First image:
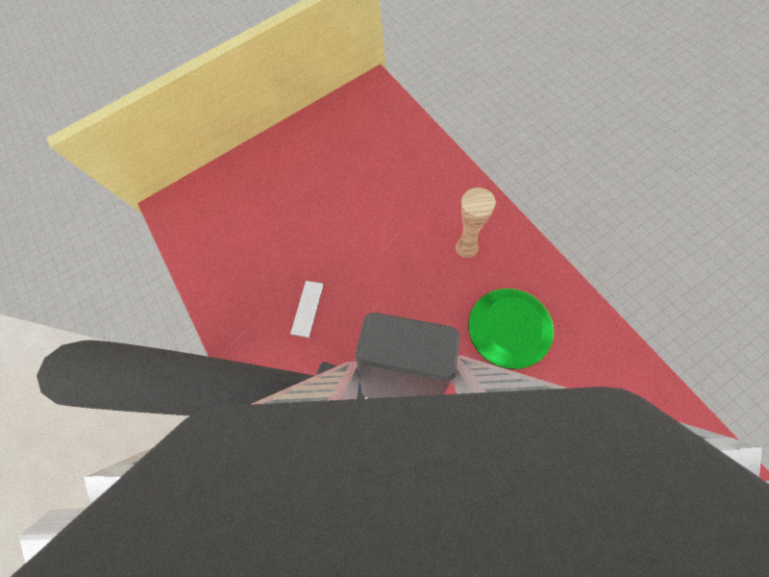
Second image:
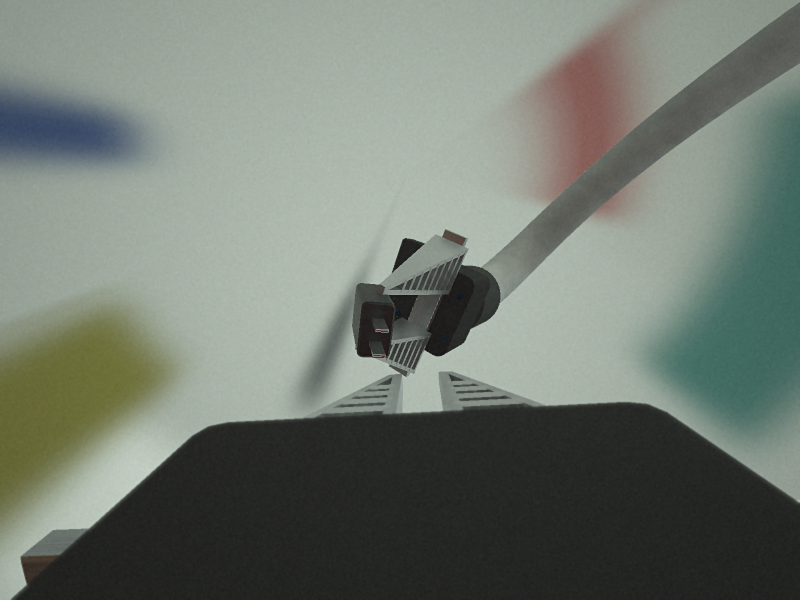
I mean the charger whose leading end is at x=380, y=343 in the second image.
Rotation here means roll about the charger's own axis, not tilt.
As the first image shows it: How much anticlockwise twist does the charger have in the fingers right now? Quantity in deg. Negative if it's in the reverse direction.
-13
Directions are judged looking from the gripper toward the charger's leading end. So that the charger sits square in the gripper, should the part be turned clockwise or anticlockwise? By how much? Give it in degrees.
13 degrees anticlockwise
